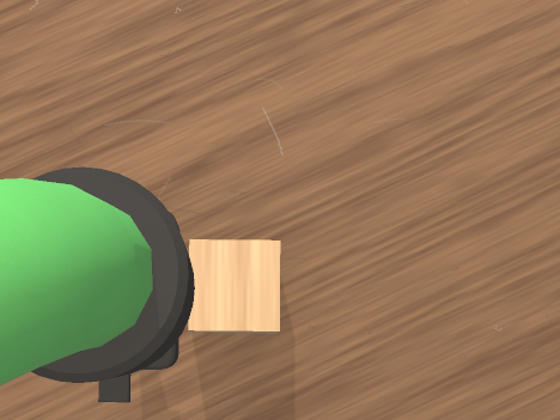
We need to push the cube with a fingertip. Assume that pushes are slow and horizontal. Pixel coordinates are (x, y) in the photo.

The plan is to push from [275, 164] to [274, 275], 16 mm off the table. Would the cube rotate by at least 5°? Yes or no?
Yes
